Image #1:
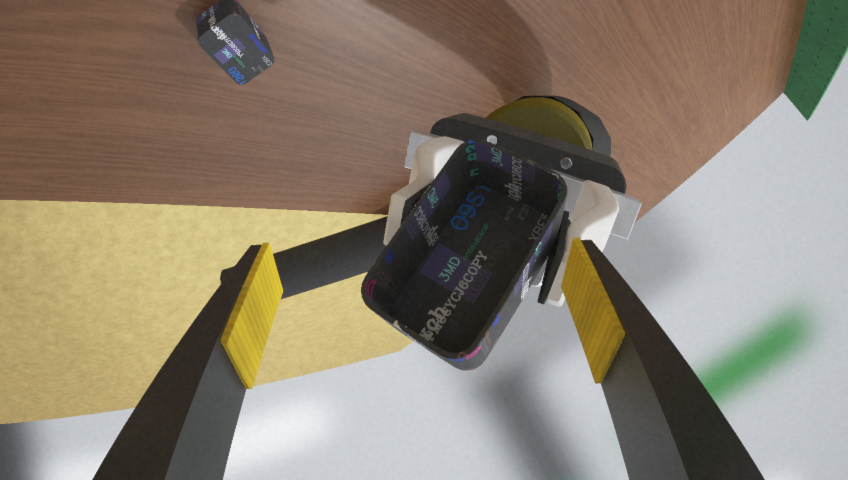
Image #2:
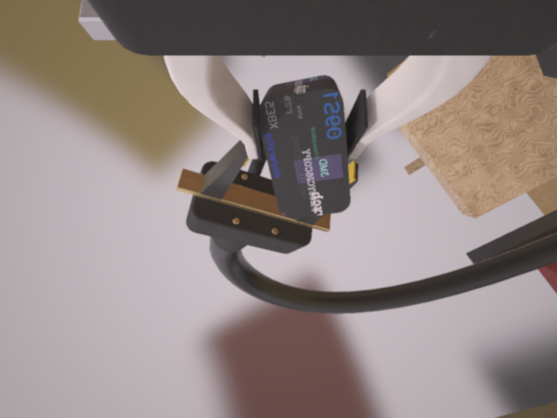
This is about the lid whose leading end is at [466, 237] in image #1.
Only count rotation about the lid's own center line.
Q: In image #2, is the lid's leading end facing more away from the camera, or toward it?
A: away
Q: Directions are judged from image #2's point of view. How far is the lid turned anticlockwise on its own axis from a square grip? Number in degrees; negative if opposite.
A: 11
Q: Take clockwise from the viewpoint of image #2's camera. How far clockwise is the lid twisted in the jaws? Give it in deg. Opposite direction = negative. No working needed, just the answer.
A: -11
